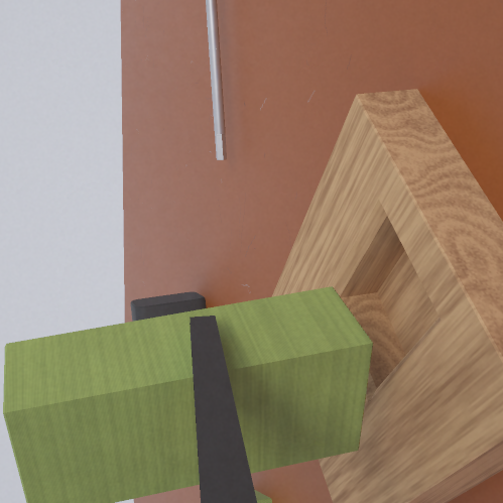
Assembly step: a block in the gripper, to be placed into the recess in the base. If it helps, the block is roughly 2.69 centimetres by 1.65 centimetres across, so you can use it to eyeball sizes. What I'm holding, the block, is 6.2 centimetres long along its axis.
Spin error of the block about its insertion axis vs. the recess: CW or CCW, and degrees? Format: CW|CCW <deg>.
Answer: CCW 23
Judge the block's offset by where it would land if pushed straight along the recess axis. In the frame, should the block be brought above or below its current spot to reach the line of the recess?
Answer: Above
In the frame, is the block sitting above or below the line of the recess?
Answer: Below
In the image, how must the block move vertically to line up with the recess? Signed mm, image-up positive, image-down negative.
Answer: +11 mm
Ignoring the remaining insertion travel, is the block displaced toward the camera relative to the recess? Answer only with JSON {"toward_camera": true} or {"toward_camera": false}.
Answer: {"toward_camera": true}
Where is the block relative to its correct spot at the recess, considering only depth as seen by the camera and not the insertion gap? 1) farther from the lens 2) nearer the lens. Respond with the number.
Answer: 2
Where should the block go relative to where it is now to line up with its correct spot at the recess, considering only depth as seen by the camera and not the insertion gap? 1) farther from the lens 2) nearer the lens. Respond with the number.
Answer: 1
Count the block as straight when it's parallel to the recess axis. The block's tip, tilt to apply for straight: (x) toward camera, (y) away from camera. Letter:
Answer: y
